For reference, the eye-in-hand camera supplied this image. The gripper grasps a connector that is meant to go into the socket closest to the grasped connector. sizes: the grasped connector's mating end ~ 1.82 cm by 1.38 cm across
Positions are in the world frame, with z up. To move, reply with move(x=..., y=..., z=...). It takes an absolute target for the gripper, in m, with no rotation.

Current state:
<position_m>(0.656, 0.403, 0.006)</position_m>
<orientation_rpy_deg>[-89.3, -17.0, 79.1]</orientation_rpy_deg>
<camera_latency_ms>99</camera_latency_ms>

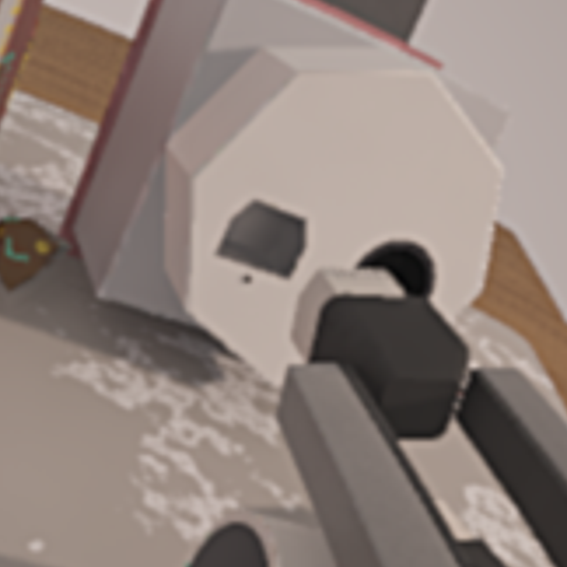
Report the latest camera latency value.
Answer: 99 ms

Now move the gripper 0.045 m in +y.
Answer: move(x=0.656, y=0.448, z=0.006)
